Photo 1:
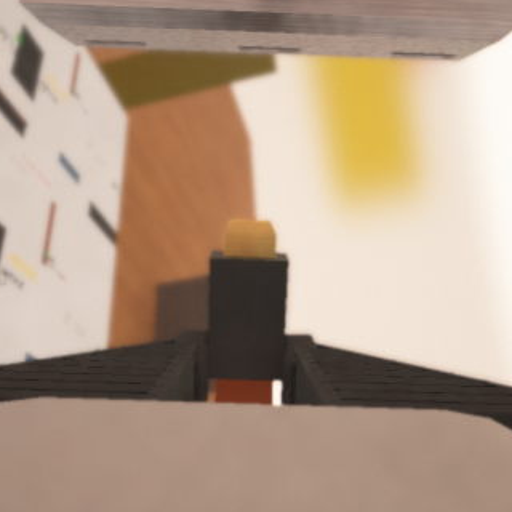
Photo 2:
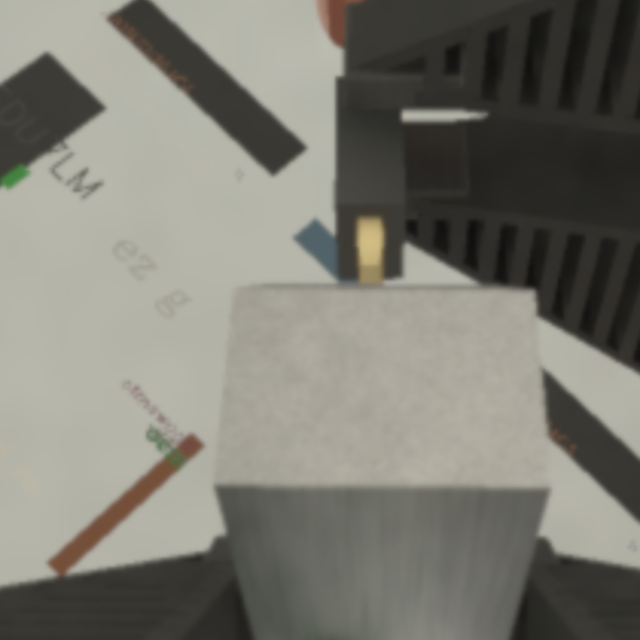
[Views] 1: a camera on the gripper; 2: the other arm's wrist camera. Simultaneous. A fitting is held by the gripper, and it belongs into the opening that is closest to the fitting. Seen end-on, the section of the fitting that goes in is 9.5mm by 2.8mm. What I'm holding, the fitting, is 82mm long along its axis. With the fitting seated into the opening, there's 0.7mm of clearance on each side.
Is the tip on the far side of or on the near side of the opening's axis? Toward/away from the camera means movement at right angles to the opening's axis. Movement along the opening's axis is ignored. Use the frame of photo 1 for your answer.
Near side
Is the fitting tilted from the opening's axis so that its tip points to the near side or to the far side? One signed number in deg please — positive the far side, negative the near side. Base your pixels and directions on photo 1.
-1
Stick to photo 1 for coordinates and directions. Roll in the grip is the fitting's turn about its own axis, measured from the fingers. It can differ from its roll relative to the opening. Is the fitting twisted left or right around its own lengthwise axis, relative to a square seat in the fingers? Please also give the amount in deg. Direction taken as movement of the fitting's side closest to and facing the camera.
0 deg
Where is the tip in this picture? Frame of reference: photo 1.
(250, 220)
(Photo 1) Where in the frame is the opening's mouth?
(268, 49)
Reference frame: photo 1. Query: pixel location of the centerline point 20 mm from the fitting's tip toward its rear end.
(246, 327)
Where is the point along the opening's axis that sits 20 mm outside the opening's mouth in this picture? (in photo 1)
(264, 166)
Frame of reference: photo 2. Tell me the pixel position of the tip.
(370, 284)
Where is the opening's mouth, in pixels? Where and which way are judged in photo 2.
(335, 495)
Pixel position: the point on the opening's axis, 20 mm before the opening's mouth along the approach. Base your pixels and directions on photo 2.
(341, 338)
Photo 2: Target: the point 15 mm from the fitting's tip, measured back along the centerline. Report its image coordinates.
(369, 192)
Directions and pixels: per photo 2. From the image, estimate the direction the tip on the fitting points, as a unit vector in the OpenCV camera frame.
[0.02, 0.84, -0.54]
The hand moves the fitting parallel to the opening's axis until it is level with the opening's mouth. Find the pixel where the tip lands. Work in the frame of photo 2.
(367, 504)
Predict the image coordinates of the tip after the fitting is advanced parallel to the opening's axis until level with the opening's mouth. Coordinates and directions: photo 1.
(256, 45)
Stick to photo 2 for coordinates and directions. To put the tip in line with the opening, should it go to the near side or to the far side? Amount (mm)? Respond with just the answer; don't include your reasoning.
2 mm to the near side
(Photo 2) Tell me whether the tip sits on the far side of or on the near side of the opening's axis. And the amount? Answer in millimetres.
2 mm to the far side
